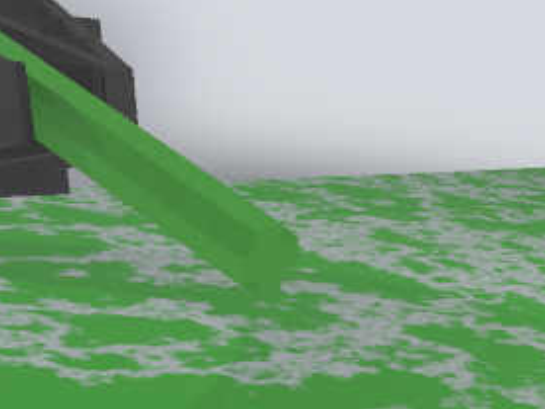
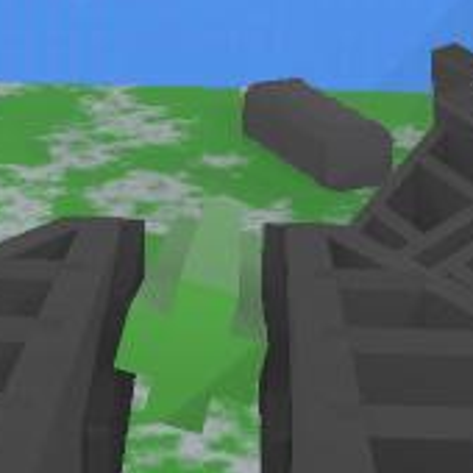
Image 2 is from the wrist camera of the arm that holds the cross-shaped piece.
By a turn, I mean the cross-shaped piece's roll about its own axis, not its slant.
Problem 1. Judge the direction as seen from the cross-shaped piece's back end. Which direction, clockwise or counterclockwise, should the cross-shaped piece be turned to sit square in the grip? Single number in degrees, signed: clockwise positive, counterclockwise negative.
-13
